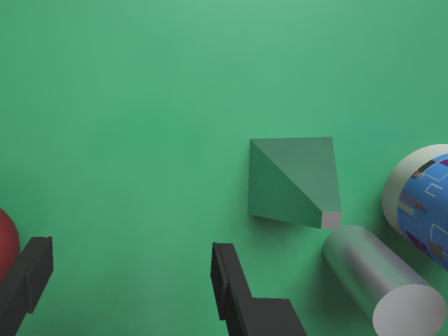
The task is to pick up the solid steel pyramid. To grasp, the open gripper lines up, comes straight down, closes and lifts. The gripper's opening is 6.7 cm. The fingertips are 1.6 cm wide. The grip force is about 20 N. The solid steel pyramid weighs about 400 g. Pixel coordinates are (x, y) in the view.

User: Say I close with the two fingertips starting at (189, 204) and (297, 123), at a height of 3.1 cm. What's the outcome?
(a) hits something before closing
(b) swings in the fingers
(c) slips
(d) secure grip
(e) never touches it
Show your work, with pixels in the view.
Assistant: Way in: clear.
Between the pads: nothing. They close 0.9 cm to the side of it.
Answer: e
